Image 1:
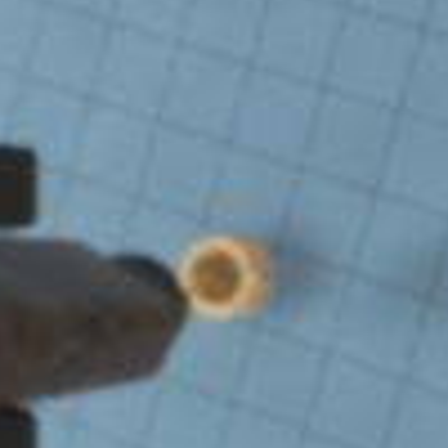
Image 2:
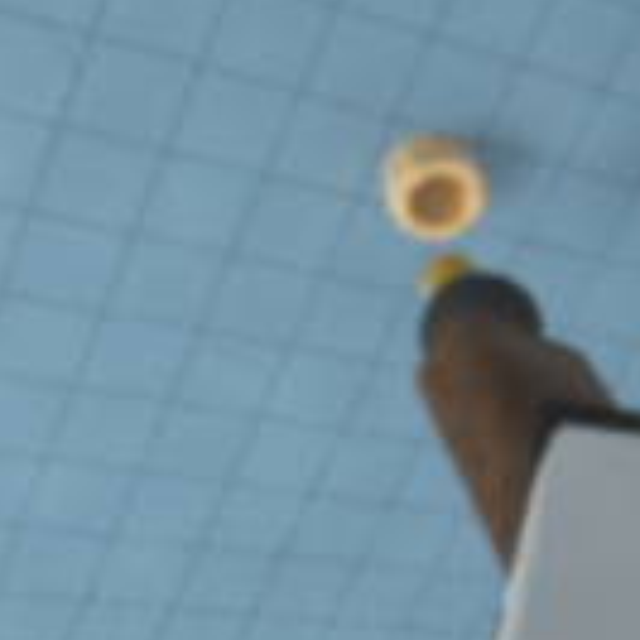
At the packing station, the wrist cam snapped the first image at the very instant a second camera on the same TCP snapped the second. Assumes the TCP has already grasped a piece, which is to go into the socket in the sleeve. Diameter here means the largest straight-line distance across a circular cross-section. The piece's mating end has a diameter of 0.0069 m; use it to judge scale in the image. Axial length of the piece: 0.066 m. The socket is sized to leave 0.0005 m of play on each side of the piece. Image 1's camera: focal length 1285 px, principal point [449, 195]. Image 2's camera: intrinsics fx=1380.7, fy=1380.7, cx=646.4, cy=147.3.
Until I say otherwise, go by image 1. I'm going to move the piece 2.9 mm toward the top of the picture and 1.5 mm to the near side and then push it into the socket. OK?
No. Swing the piece's back end 2° toward the bottom of the picture and 6° to the far side, pivoting on its tip. Then make that move, and guide it straight in.
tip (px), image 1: [170, 305]
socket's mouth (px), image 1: [216, 277]
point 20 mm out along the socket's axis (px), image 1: [146, 287]
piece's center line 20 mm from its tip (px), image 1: [104, 309]
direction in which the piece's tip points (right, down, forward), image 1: [0.19, 0.06, 0.98]
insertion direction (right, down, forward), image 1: [0.28, 0.00, 0.96]
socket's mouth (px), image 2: [440, 201]
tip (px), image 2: [448, 275]
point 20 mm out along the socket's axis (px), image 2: [474, 294]
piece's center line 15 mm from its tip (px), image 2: [488, 344]
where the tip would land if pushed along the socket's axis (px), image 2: [429, 222]
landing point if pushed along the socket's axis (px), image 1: [209, 298]
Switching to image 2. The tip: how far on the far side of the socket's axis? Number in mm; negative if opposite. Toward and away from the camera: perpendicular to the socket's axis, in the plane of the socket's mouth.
+2.5
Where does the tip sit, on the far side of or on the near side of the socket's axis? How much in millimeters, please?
far side, 2.5 mm
